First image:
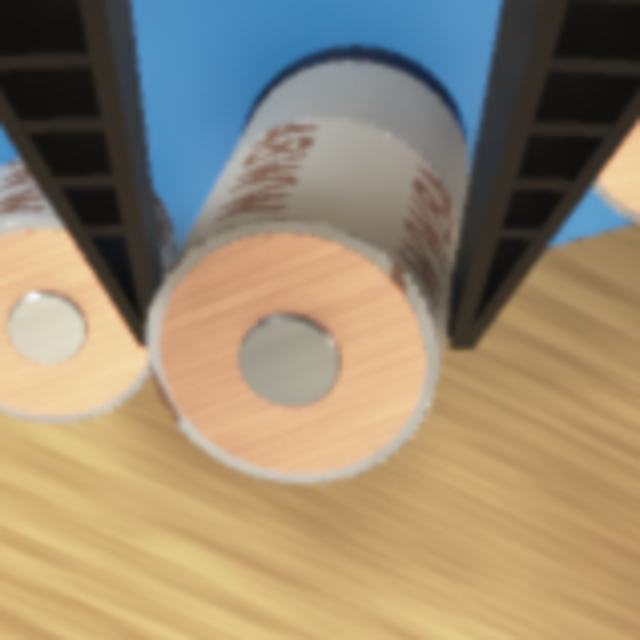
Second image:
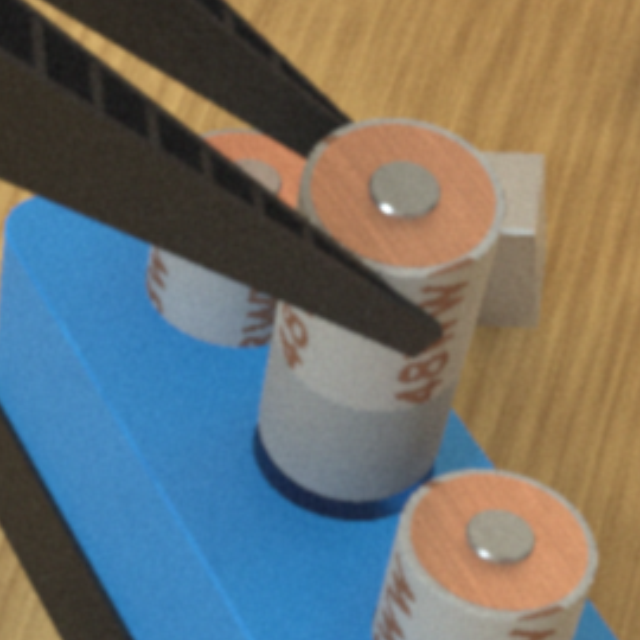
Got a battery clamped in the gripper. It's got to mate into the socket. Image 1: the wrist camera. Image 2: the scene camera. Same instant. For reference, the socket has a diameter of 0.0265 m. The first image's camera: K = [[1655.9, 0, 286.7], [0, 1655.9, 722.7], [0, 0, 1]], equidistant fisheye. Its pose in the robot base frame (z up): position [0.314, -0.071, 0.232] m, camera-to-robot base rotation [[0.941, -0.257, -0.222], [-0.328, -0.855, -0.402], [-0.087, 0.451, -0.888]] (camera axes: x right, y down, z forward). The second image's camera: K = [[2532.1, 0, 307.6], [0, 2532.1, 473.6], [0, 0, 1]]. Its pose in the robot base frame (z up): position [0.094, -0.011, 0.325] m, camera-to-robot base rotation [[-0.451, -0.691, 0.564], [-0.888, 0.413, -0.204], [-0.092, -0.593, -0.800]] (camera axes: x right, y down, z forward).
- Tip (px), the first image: (355, 168)
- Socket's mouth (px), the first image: (354, 150)
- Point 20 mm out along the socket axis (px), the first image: (362, 219)
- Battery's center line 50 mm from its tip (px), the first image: (290, 357)
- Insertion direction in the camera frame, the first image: [0.00, -0.66, 0.75]
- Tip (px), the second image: (350, 425)
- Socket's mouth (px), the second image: (344, 452)
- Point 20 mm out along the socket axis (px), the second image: (367, 352)
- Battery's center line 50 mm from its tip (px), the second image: (403, 193)
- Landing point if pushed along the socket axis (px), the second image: (343, 453)
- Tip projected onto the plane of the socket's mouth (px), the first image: (353, 150)
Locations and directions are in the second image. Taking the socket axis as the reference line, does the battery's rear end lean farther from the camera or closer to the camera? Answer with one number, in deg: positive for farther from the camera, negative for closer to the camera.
-9.2
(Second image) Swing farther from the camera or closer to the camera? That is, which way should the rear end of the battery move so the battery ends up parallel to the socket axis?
Farther
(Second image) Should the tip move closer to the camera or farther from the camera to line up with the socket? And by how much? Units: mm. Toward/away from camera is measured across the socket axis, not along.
0 mm
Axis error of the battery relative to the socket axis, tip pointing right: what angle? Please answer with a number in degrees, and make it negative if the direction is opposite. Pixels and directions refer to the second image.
0.0
